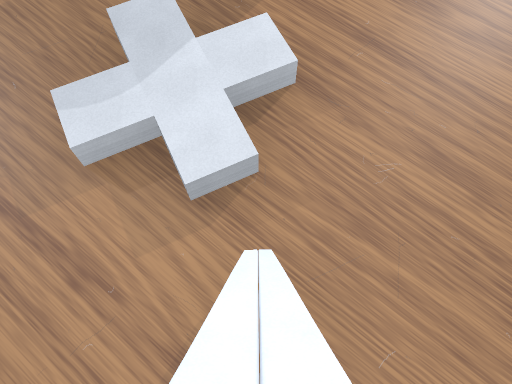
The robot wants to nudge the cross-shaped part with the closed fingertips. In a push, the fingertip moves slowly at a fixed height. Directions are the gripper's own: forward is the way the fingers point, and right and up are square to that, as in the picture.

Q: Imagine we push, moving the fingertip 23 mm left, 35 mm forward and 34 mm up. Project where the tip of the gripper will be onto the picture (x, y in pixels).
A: [197, 143]

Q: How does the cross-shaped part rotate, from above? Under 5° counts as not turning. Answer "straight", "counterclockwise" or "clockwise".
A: straight

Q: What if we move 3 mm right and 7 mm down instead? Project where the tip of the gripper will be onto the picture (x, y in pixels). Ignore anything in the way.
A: [266, 277]

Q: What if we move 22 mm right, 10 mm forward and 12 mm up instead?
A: [317, 218]

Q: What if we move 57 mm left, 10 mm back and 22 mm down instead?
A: [94, 332]

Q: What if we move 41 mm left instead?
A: [142, 263]
